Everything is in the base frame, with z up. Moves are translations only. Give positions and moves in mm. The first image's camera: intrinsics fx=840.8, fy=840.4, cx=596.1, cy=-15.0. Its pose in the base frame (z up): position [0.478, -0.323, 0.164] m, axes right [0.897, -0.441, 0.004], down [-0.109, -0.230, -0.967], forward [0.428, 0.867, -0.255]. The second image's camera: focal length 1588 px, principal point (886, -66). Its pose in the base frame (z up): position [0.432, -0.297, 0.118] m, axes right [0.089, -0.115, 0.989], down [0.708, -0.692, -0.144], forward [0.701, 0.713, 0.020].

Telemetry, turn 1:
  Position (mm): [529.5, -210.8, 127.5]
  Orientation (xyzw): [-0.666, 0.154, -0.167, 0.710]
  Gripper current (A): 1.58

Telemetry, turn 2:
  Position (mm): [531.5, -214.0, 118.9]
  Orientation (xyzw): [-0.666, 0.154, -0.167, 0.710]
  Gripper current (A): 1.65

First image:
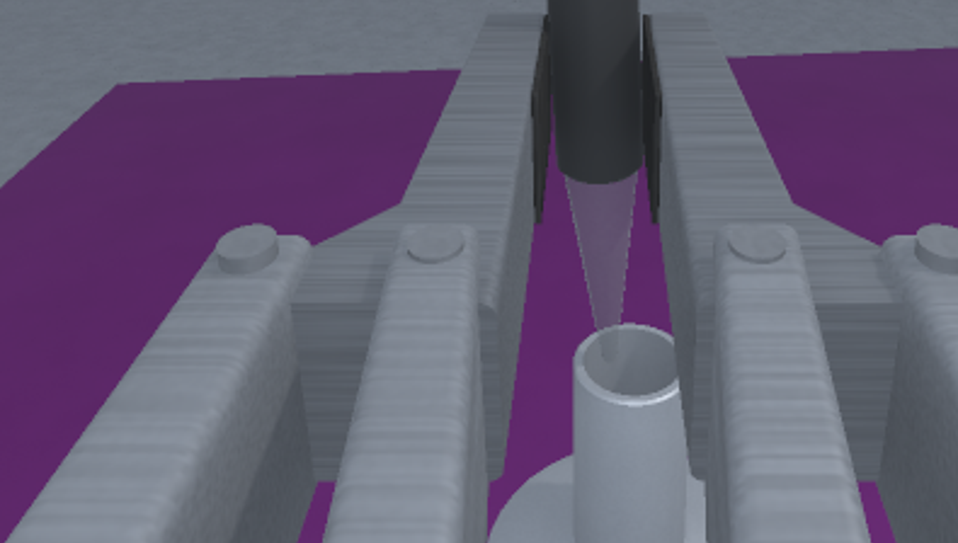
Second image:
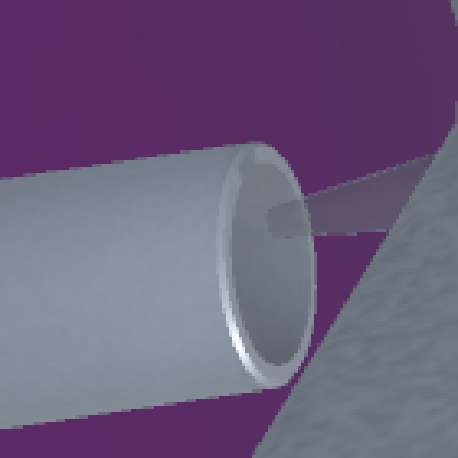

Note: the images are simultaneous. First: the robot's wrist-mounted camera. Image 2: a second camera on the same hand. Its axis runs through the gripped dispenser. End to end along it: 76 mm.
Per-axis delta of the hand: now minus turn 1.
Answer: [2.0, -3.2, -8.6]
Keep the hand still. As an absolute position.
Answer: [531.5, -214.0, 118.9]
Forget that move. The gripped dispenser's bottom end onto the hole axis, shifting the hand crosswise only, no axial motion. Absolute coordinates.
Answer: [535.2, -215.0, 118.9]
